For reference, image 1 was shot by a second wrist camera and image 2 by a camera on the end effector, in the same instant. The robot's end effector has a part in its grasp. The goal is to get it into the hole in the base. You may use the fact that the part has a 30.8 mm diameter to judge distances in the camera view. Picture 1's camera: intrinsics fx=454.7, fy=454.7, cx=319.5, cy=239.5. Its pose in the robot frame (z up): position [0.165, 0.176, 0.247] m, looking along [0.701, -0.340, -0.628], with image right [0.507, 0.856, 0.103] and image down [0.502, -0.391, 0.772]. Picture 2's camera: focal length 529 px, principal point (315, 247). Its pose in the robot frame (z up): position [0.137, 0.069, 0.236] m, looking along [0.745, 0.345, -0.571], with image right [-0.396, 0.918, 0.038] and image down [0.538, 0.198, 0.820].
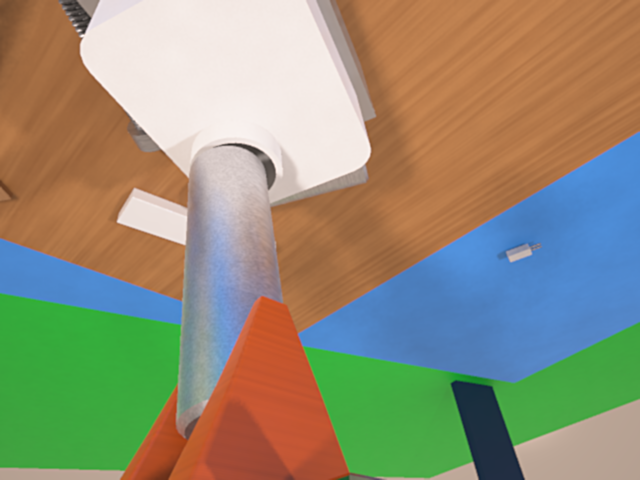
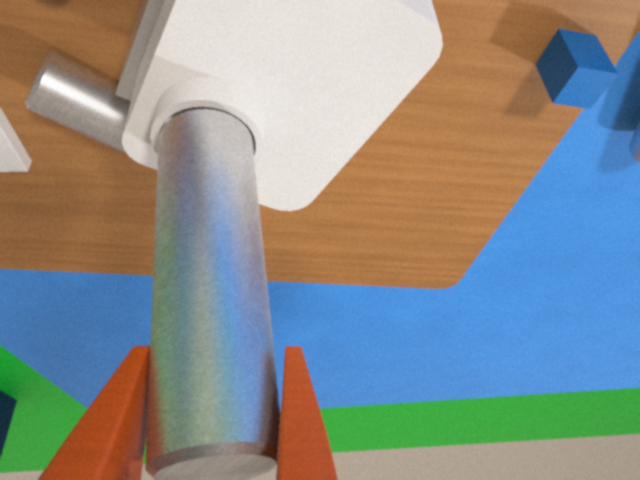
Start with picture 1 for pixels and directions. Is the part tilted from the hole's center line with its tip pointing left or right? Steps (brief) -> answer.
Tip at (228, 174)
50 mm back along its center line: (231, 265)
If it were straight, that would be at (224, 273)
The difference has a component of 7.1 px right
At about 2.99 px/mm, that's 7.1 / 2.99 = 2.4 mm
Its tail end leans asin(2.4 / 50) = 3° that way, so its tip points left
Answer: left

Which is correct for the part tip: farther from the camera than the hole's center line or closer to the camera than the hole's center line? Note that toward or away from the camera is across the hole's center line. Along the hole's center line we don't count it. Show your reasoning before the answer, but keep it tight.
Picture 1: tip at (228, 174), hole at (237, 174)
Picture 2: tip at (206, 141), hole at (208, 144)
Let g be the gap along the axis, d the offset away from picture 1's camera, and s the offset to the right in picture 1
s ≈ -3.6 mm
In picture 1 it looks 0.4 mm out along the axis: 0.67 g + 0.74 d + 0.01 s = 0.4
In picture 2 it looks -0.8 mm across the axis (right is positive): -0.76 d + 0.65 s = -0.8
Solving: g = 2.9 mm, d = -2.0 mm
Answer: closer

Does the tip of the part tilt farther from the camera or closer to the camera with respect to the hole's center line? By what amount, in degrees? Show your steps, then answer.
Tip at (228, 174)
50 mm back along its center line: (231, 265)
If it were straight, that would be at (224, 273)
The difference has a component of 7.7 px closer to the camera
At about 1.72 px/mm, that's 7.7 / 1.72 = 4.5 mm
Its tail end leans asin(4.5 / 50) = 5° that way, so its tip points farther from the camera
Answer: farther, 5°

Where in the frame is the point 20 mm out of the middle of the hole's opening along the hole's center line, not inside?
(236, 208)

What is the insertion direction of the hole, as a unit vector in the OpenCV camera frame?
[-0.10, -0.77, 0.63]

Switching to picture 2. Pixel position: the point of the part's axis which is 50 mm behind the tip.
(210, 265)

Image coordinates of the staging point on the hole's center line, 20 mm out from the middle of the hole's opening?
(203, 188)

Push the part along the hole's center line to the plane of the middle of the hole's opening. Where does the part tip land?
(206, 135)

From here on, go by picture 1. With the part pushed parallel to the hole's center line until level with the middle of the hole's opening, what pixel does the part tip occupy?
(228, 169)

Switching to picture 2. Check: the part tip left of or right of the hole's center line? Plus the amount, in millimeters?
left, 0.8 mm

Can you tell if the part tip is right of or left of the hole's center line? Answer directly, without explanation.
left
